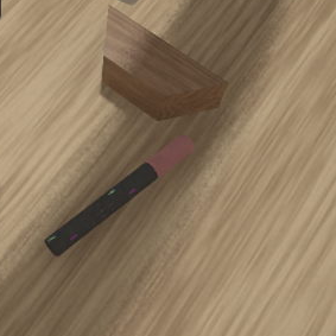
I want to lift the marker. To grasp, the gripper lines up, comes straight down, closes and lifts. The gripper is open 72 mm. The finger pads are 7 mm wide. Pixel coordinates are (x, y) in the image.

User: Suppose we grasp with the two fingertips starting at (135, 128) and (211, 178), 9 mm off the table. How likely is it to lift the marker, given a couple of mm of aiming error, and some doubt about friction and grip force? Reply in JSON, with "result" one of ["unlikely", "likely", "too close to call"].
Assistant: {"result": "too close to call"}
